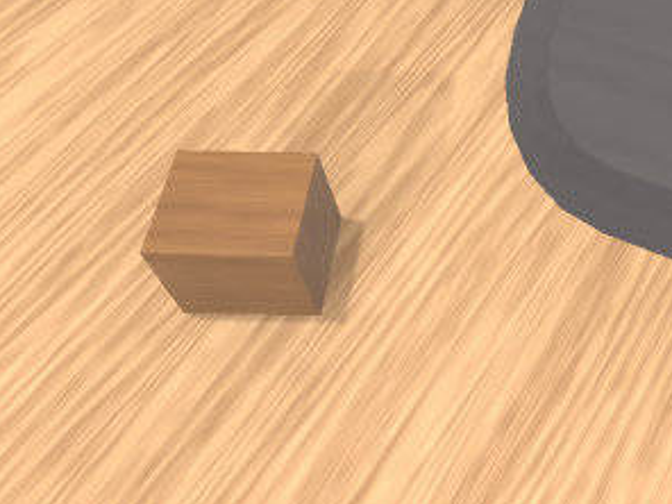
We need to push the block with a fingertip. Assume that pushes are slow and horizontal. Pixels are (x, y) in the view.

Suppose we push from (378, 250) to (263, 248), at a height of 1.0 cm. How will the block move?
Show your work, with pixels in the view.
In the view, it goes mostly left.
The center of mass is at (249, 234). Projected to the push's height, it's at (256, 247).
The push's line passes through the center of mass.
Pushing left, through the center of mass, slides it with almost no turn.
Answer: It slides along with almost no turn.
